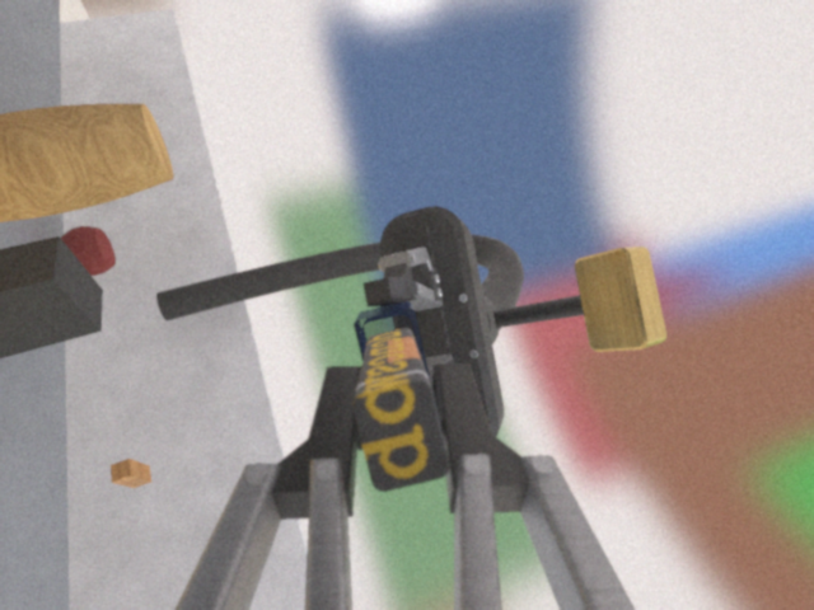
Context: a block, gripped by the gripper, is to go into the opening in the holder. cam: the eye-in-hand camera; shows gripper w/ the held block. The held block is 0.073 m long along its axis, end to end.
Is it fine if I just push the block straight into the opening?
Yes. It's lined up and straight, so slide it straight in.

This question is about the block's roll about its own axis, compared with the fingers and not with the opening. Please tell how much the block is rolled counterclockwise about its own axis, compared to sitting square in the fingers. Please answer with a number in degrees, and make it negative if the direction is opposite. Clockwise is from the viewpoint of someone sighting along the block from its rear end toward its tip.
+11.9
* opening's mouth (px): [391, 350]
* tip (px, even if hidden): [395, 360]
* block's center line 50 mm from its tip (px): [398, 403]
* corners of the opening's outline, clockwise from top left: [358, 324], [410, 312], [424, 375], [373, 387]
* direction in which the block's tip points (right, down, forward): [-0.05, -0.10, 0.99]
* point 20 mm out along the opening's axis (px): [392, 361]

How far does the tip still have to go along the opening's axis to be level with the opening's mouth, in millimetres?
Unclear from nearly end-on: about 0 to 19 mm. A look from the side would help.
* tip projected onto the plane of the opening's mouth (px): [394, 352]
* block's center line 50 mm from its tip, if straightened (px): [397, 403]
